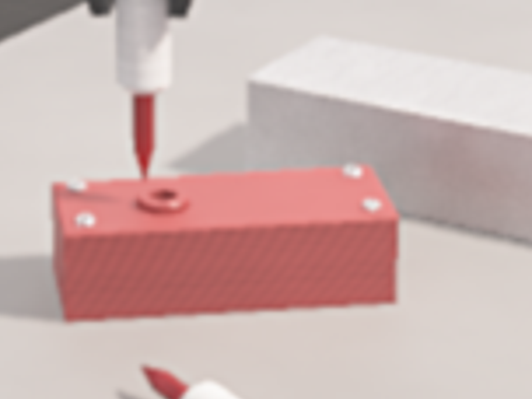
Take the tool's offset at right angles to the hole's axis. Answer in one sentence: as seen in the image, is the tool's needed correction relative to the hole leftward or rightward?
Its needed correction is rightward.
